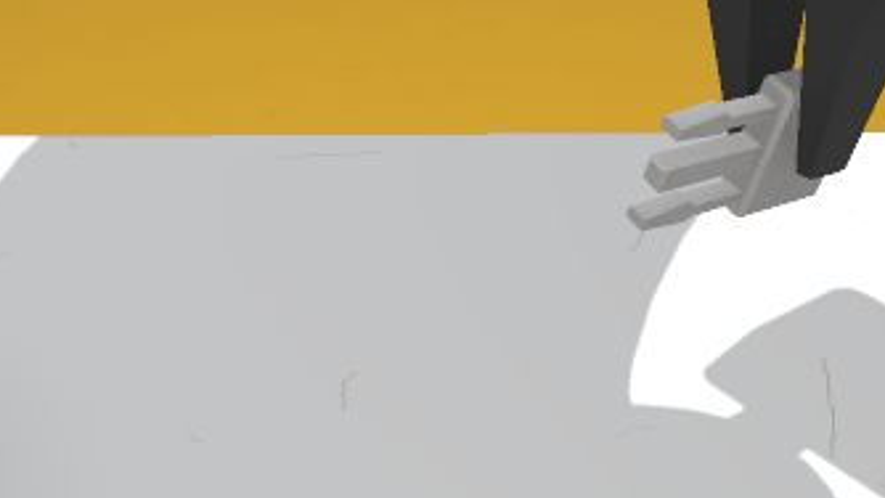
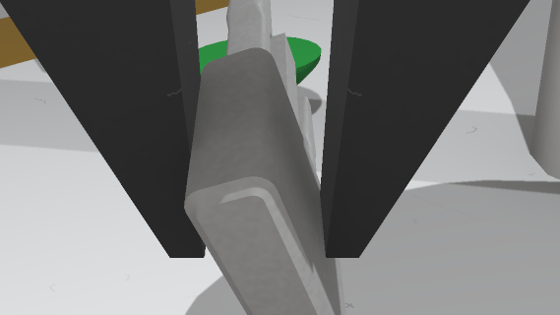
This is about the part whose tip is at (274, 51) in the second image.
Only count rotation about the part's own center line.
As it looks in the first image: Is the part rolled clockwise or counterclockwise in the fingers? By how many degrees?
Clockwise, 19°
